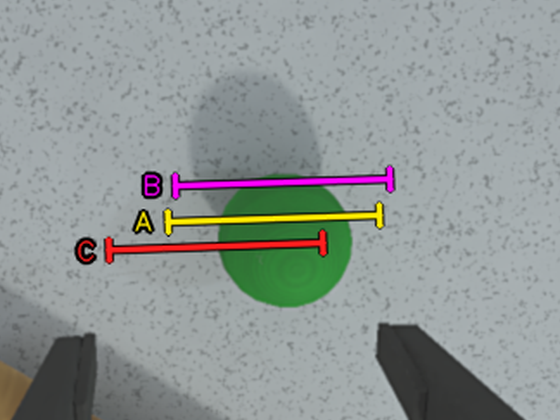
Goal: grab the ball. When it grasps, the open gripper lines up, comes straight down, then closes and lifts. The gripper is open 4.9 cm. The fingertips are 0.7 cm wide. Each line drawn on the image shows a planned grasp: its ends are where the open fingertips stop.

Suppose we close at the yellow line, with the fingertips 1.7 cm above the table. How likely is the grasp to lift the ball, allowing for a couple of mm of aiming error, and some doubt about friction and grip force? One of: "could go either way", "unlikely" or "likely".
likely
